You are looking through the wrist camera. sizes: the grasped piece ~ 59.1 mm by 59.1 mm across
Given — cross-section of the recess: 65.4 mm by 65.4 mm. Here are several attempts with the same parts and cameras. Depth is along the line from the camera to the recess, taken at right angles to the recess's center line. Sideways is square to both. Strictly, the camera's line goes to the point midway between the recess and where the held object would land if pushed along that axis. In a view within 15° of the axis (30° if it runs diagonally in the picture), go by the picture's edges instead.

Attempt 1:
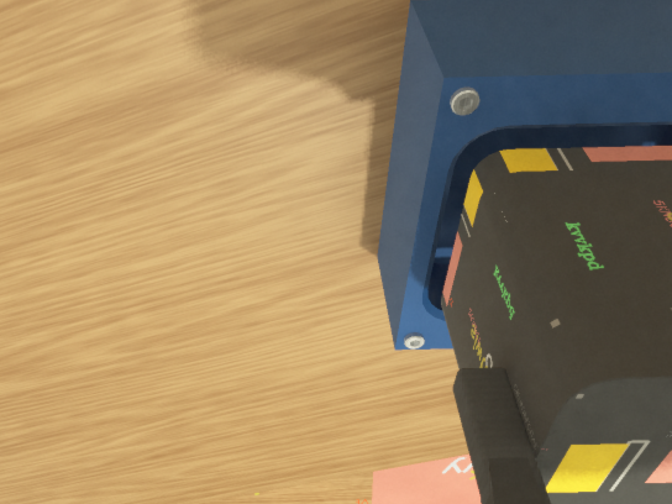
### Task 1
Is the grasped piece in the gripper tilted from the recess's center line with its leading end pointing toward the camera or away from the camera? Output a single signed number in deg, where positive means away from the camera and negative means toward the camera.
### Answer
0.0

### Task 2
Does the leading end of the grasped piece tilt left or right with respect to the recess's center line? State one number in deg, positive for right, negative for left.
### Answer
0.0

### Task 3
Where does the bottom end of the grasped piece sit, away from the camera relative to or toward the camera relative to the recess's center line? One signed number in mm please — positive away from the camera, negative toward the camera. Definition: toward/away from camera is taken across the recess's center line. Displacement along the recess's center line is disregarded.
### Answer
0.0

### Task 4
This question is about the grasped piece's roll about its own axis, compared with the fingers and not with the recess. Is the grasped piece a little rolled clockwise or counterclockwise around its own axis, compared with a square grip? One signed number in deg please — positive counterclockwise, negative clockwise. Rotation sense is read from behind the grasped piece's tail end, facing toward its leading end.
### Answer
0.0

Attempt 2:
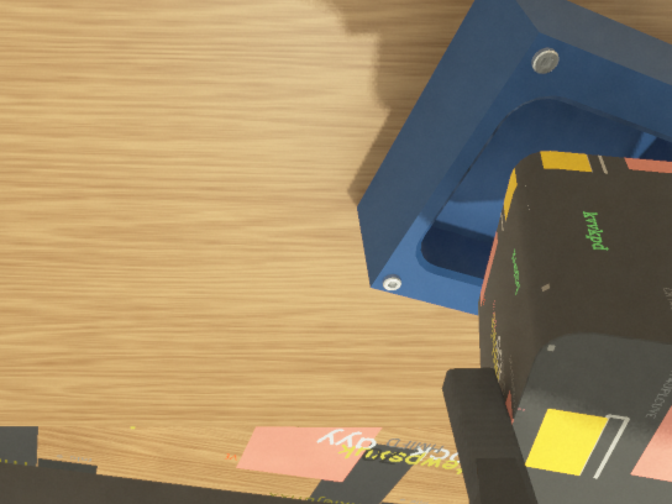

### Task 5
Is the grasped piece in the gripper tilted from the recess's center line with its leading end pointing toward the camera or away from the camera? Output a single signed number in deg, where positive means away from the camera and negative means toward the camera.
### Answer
+12.3

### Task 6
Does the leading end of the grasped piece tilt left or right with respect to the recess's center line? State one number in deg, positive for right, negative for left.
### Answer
+7.4

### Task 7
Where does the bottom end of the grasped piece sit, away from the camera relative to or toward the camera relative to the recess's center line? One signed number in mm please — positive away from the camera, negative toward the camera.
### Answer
-3.6

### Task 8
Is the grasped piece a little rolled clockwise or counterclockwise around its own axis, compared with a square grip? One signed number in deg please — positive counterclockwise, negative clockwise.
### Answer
-0.7

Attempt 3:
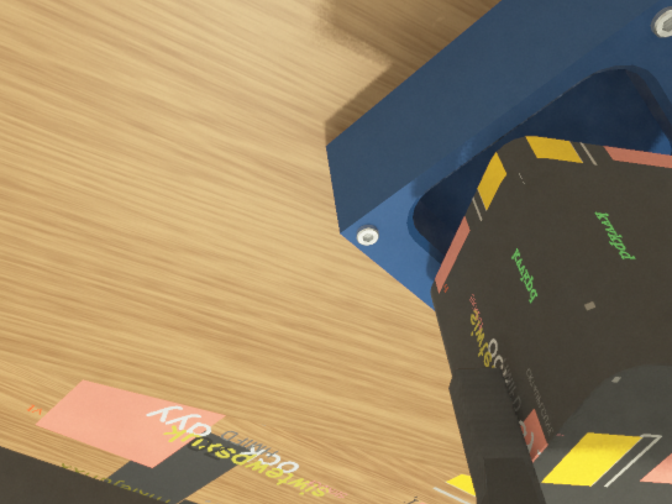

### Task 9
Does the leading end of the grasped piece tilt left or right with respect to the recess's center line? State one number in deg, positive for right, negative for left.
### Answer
+1.0

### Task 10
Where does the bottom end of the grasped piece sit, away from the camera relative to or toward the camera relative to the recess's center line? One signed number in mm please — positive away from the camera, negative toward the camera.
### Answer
+0.1

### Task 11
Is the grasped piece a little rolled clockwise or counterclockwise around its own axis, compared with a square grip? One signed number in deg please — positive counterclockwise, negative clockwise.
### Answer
-10.2

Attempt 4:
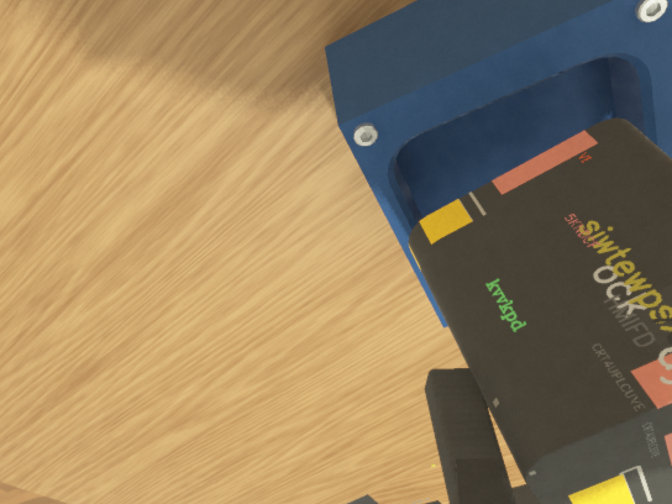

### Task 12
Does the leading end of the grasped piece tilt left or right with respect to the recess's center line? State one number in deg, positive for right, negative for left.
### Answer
-8.1

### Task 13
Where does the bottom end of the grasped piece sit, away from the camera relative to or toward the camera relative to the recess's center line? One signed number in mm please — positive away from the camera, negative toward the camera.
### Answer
+0.5

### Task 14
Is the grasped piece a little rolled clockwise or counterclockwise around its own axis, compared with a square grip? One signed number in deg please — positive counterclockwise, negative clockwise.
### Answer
+29.6

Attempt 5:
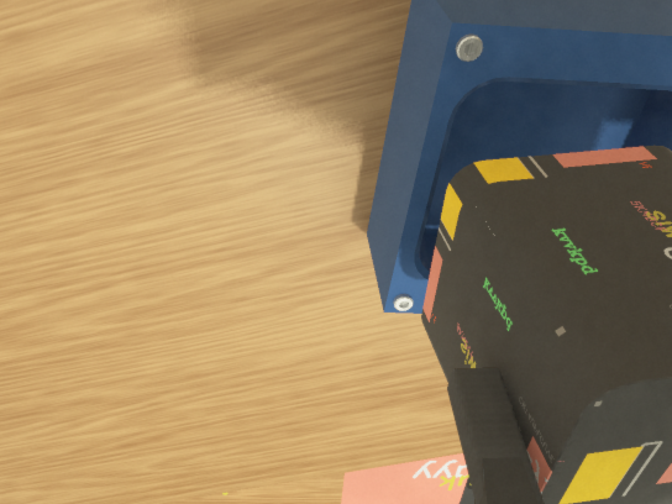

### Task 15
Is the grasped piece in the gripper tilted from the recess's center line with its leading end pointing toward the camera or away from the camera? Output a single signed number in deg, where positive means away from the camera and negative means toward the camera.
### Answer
-5.9

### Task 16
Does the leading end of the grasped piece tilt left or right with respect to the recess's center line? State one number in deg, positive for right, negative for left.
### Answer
-3.9

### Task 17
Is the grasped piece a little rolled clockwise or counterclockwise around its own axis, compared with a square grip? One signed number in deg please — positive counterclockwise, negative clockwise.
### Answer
-0.1

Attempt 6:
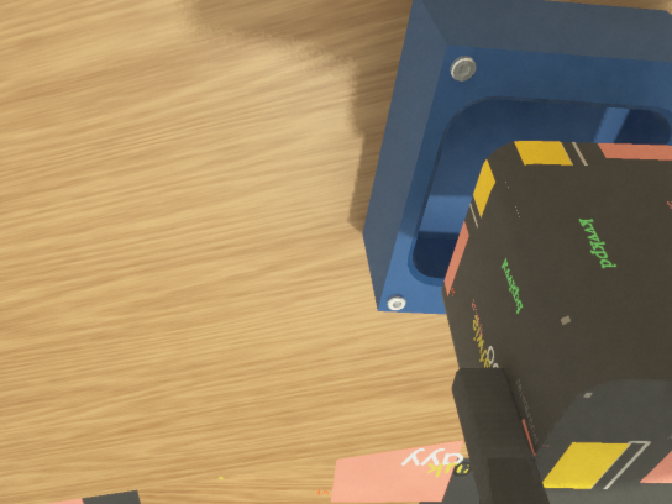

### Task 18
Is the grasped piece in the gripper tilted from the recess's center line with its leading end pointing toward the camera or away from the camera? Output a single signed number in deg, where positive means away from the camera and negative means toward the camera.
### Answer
-3.2

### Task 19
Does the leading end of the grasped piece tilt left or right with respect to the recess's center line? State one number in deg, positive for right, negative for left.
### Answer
+4.3

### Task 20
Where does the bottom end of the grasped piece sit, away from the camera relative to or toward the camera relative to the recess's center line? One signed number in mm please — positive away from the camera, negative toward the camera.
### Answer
-7.3

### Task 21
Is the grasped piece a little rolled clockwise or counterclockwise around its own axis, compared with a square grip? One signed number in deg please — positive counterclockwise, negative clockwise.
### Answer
-3.0

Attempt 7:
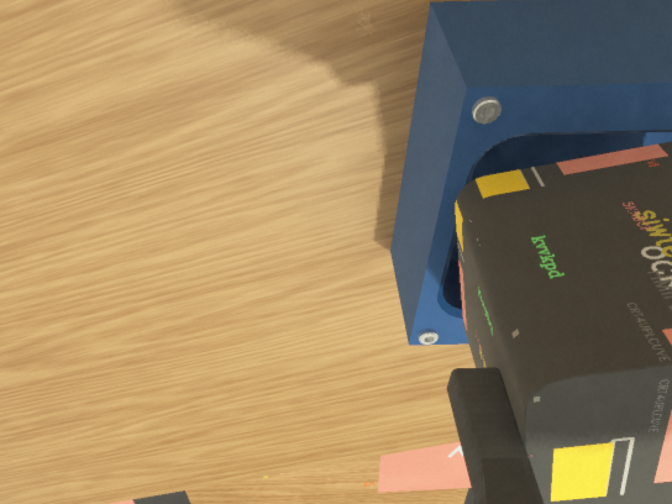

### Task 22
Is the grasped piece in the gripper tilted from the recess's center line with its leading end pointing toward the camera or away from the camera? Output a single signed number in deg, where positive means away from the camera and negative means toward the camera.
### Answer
+7.4

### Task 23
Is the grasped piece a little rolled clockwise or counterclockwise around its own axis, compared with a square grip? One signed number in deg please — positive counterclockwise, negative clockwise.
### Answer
+12.5

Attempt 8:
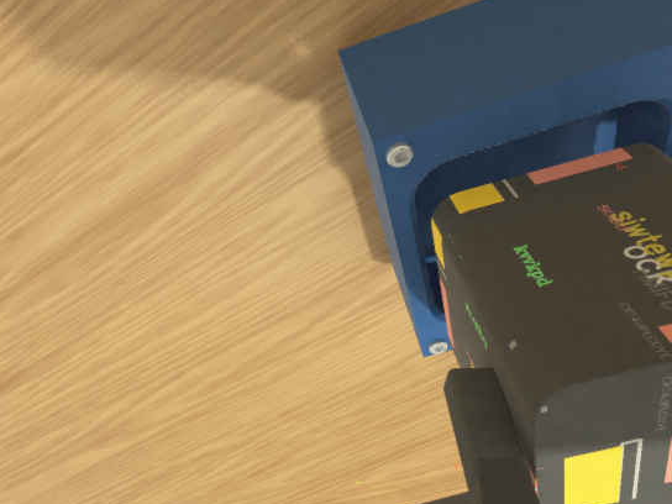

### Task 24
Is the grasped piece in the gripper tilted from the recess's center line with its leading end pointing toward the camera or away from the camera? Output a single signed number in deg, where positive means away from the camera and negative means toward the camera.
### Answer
+10.4

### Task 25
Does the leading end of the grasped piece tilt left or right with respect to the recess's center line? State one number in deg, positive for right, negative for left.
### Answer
-4.2

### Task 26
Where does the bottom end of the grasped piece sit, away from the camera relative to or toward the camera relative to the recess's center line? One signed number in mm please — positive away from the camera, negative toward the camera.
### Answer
+3.6

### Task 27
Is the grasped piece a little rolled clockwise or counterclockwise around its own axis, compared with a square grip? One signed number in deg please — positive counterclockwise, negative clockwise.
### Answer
+14.5
